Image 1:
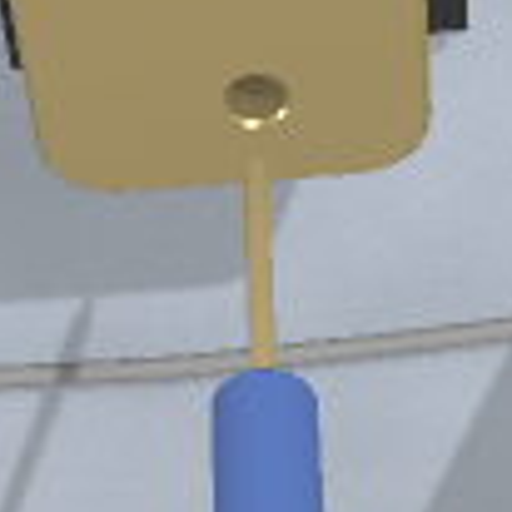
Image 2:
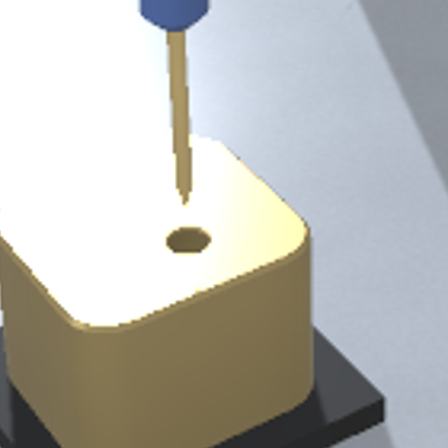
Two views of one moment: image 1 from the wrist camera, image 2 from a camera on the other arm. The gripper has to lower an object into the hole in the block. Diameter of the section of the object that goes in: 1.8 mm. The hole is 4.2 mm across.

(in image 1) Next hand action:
It's lined up and straight, so push it straight in.
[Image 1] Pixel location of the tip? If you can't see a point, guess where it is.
(254, 150)
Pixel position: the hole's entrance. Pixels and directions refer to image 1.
(256, 100)
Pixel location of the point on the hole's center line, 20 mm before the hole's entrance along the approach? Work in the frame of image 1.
(264, 304)
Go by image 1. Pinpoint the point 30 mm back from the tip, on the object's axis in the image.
(267, 482)
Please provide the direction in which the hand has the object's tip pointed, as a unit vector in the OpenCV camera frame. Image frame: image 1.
[0.01, -0.69, 0.72]
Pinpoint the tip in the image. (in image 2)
(185, 207)
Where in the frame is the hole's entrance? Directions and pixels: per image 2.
(187, 240)
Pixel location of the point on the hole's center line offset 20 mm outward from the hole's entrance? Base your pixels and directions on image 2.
(178, 78)
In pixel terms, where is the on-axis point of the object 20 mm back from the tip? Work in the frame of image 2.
(176, 40)
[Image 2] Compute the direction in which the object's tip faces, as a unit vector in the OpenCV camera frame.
[0.01, 0.87, 0.49]
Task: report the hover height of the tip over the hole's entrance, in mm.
4.7 mm
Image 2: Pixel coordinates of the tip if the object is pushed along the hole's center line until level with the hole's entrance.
(187, 243)
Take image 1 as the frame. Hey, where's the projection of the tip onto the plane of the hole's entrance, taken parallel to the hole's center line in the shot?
(252, 105)
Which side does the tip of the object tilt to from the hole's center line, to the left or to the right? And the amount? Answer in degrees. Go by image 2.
0 degrees
